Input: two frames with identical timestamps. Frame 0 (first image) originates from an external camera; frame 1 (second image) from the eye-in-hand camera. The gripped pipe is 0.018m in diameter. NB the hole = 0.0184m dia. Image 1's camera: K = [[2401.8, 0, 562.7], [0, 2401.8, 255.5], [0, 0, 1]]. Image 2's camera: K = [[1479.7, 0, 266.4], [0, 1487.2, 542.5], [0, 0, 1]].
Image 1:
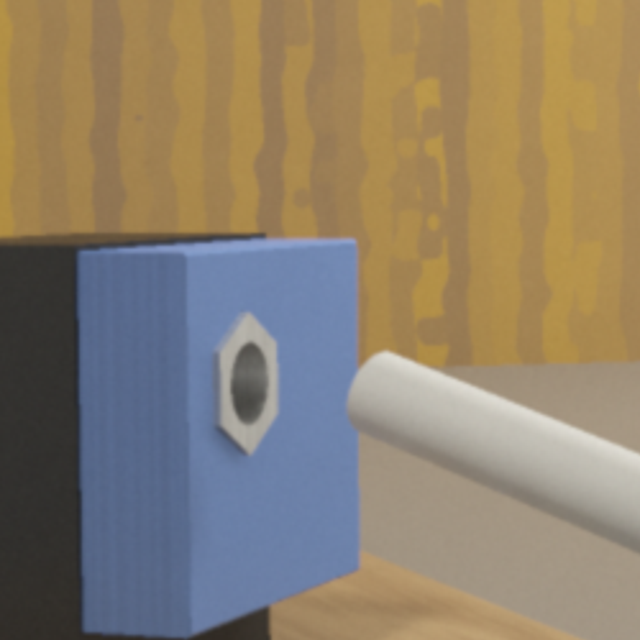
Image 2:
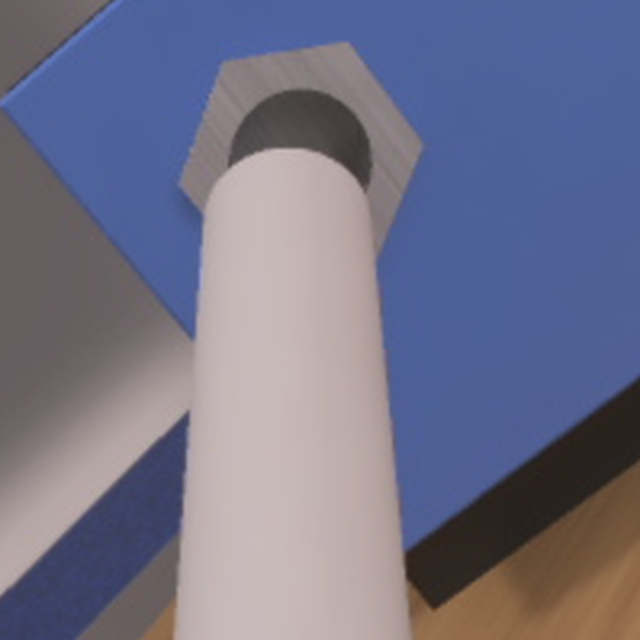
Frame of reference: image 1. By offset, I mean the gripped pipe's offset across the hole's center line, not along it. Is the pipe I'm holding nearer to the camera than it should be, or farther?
It's nearer than it should be.

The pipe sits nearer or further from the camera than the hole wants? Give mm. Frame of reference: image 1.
Nearer, 4.2 mm.

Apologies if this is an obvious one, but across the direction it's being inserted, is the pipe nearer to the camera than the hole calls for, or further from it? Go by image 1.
nearer

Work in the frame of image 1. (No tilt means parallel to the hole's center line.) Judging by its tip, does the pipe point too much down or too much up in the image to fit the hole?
up

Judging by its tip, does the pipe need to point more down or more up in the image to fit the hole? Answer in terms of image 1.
down

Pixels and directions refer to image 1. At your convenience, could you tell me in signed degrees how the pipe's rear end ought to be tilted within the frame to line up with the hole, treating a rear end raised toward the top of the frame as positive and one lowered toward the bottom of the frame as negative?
+17.3°

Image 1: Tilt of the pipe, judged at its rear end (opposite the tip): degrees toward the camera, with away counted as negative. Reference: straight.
13.7°

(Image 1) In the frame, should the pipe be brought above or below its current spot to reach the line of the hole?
Above
